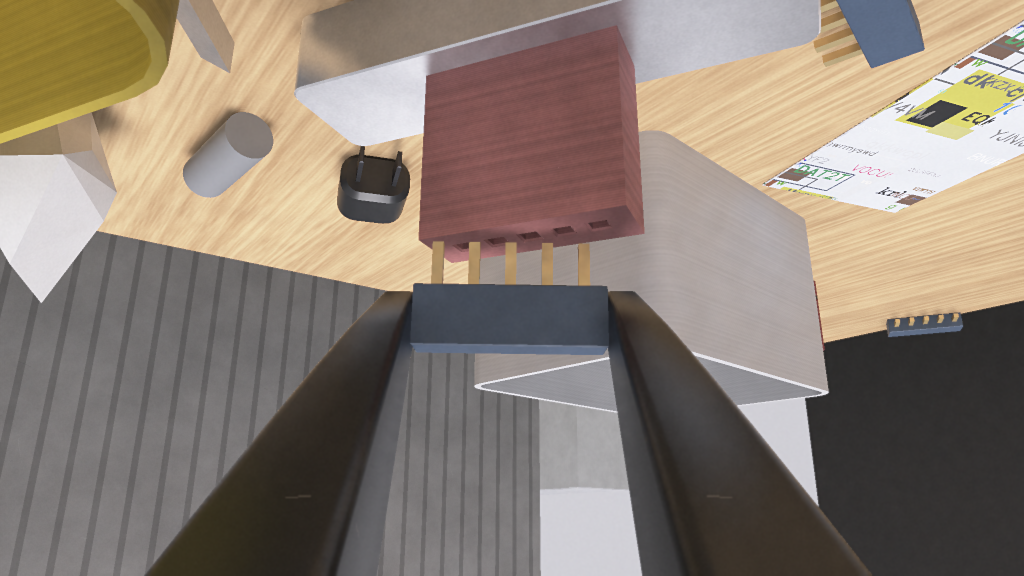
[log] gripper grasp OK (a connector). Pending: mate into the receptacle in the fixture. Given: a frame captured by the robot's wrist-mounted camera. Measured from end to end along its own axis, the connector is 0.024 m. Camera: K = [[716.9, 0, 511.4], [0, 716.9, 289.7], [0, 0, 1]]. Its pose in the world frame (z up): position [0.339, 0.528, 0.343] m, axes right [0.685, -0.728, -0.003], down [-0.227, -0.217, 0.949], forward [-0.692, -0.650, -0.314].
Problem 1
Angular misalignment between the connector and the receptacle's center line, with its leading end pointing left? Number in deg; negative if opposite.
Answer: -1
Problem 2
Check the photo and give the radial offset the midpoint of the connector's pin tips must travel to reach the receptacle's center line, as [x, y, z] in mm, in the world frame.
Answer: [1.5, -4.4, 0.0]
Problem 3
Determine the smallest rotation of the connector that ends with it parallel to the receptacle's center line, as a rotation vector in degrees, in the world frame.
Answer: [-1, 2, 0]
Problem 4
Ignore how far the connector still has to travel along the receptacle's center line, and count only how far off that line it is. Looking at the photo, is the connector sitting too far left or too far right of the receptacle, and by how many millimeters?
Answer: Too far left, 4.2 mm
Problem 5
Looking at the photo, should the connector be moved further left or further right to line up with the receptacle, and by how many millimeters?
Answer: Further right, 4.2 mm
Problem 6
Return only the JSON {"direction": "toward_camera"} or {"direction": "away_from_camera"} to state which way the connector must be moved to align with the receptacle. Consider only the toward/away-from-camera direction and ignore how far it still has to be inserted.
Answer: {"direction": "away_from_camera"}
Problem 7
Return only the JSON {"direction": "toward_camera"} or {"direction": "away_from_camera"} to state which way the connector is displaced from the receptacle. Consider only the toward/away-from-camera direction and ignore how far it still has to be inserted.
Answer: {"direction": "toward_camera"}
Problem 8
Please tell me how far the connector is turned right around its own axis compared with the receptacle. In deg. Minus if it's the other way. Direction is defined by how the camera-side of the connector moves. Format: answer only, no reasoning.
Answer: 23
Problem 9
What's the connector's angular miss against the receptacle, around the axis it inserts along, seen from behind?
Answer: 23 degrees clockwise
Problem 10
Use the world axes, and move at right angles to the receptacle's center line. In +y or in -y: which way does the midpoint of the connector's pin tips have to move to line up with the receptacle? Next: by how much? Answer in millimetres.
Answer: 4.4 mm -y
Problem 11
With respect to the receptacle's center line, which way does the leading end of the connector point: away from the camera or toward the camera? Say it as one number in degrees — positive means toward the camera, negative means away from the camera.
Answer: 2
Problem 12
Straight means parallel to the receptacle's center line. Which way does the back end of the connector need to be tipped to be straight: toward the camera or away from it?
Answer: The back end needs to be tipped toward the camera.
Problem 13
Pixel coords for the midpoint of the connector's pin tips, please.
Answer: (511, 244)
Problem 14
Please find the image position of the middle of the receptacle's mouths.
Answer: (530, 237)
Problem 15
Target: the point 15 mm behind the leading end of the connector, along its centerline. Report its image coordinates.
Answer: (510, 310)
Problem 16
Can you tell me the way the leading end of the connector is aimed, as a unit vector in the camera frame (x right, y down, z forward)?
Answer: [0.01, -0.96, 0.27]
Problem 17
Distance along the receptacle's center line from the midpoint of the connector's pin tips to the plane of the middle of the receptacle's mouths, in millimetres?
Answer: 2.5 mm
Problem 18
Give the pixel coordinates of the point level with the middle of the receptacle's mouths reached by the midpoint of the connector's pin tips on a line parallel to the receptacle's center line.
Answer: (511, 233)
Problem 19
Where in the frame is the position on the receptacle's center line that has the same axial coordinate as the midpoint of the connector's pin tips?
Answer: (530, 247)
